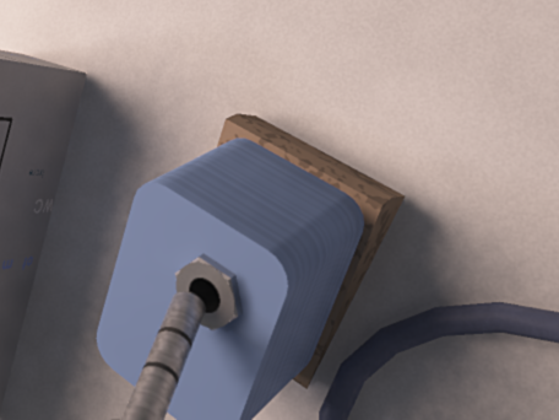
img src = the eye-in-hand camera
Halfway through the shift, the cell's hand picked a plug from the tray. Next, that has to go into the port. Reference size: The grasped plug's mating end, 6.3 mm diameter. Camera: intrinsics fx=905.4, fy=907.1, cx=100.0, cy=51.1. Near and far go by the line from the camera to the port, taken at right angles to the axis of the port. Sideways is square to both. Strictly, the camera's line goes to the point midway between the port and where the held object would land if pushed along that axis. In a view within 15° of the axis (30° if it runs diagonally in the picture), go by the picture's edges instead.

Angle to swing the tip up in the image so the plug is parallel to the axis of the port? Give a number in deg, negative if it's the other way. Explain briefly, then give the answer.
Tip at (190, 300)
20 mm back along its center line: (154, 391)
If it were straight, that would be at (123, 348)
The difference has a component of 53.1 px down in the image
At about 6.3 px/mm, that's 53.1 / 6.3 = 8.4 mm
Its tail end leans asin(8.4 / 20) = 25° that way, so its tip points up in the image
Final answer: -25
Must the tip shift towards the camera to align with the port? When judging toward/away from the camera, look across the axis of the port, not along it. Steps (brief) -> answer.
Tip at (190, 300), port at (204, 295)
Gap along the axis ≈ 1.1 mm
Pushed straight in, it lands at (193, 298)
Its miss has a component of 10.4 px away from the camera
Scale that way ≈ 4.07 px/mm
Offset = 10.4 / 4.07 = 2.6 mm
Final answer: yes
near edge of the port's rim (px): (216, 287)
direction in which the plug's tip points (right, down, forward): [0.38, -0.55, 0.74]
